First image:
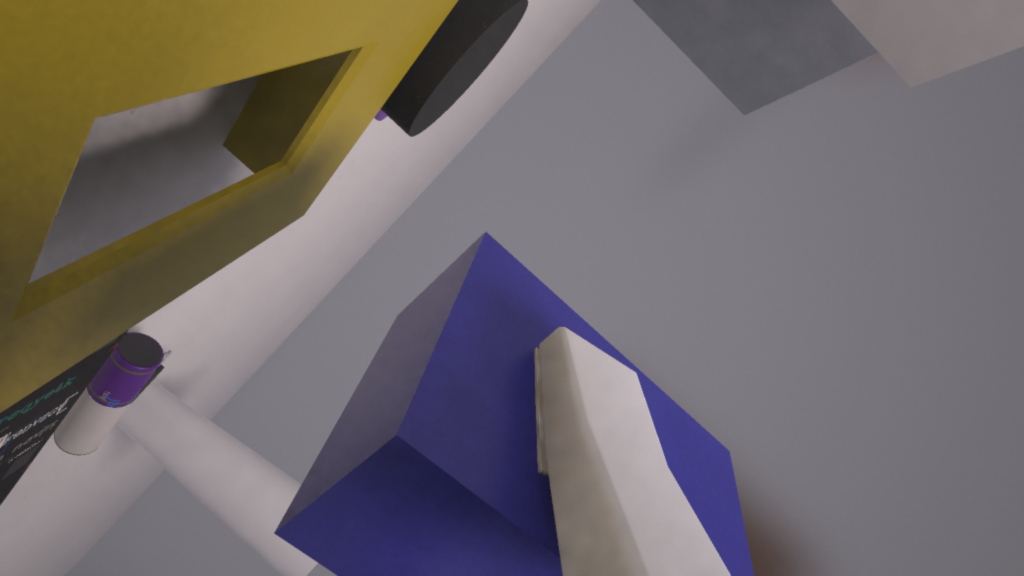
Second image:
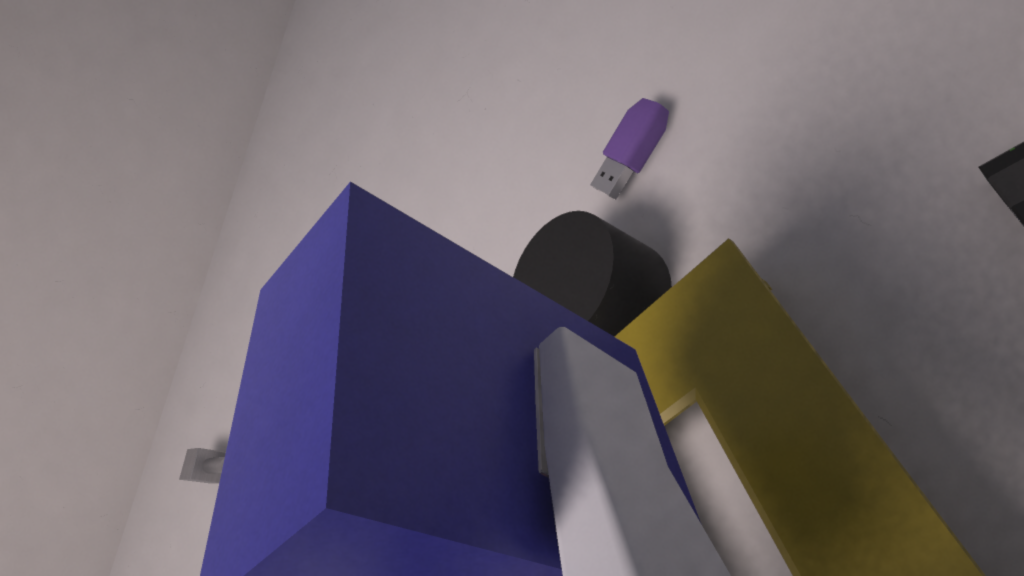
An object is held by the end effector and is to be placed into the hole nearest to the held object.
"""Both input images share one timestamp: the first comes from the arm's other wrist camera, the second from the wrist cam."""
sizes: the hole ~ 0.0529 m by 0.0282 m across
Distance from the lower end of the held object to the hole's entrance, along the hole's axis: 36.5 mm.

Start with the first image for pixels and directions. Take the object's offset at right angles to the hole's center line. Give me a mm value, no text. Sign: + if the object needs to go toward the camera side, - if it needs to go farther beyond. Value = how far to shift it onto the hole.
5
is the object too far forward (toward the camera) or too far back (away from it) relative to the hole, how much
too far back, 5 mm
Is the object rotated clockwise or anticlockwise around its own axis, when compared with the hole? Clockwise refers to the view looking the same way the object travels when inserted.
Clockwise
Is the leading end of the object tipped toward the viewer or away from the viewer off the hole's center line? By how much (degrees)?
6.6 degrees toward
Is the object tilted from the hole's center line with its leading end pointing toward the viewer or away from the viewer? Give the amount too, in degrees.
6.6 degrees toward
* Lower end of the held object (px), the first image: x=397, y=357
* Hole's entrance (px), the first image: x=229, y=155
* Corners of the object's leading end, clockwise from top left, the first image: x=397, y=315, x=485, y=231, x=396, y=434, x=273, y=533
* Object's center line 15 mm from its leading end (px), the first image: x=470, y=415
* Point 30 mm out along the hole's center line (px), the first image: x=392, y=300
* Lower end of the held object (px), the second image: x=620, y=494
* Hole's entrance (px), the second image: x=698, y=530
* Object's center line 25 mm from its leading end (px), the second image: x=523, y=457
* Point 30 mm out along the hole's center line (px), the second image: x=613, y=517
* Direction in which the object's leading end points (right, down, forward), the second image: [0.73, 0.42, 0.54]
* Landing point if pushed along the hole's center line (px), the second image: x=724, y=513
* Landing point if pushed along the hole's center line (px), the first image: x=208, y=192
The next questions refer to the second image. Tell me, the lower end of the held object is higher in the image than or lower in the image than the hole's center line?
Higher
